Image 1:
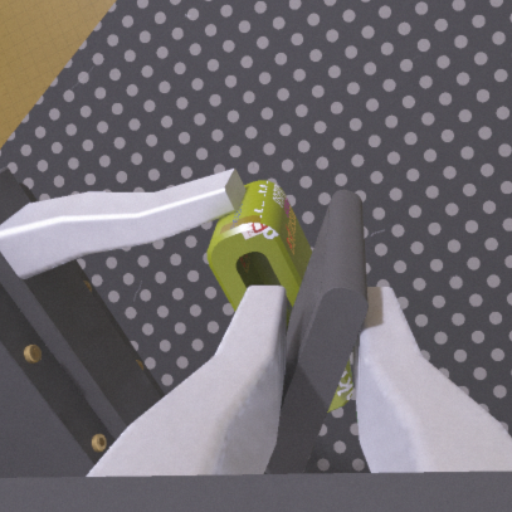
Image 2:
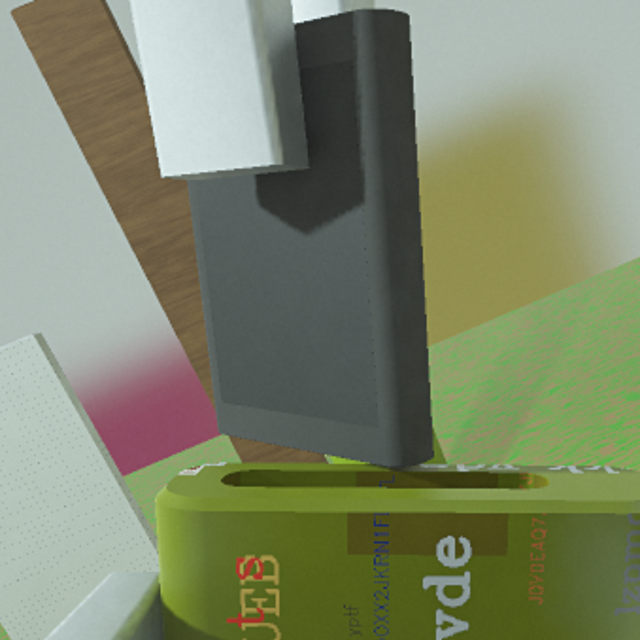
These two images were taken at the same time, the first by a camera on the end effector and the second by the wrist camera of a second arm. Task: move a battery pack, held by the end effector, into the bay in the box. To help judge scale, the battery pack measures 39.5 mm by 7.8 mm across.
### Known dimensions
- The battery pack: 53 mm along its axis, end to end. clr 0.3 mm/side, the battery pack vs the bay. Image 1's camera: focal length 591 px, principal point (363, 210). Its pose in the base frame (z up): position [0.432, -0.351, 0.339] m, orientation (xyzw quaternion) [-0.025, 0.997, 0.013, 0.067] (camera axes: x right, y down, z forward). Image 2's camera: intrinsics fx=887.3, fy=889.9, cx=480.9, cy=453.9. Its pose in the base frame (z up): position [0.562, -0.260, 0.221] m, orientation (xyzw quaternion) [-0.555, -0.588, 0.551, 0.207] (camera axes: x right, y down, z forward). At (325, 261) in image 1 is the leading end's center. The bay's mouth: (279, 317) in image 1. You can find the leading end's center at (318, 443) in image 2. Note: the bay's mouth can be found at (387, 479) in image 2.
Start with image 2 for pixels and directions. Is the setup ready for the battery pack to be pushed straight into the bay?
Not yet. Swing the battery pack's back end 4.1° right and 2.6° away from the camera, pivoting on its leading end. Twist it 40.9° counterclockwise, as seen from its back end. Move the battery pack 9.0 mm right and 17.9 mm toward the camera. Then guide it straight in.
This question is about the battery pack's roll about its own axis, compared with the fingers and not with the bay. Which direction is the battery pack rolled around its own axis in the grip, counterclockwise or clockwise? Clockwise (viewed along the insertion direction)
Clockwise
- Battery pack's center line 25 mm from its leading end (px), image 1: (320, 309)
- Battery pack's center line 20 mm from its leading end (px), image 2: (305, 300)
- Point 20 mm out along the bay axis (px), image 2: (388, 315)
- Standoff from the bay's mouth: 0.8 mm
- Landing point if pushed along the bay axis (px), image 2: (318, 448)
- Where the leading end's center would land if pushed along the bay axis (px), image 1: (325, 260)
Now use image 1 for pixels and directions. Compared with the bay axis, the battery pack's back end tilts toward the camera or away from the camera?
Toward
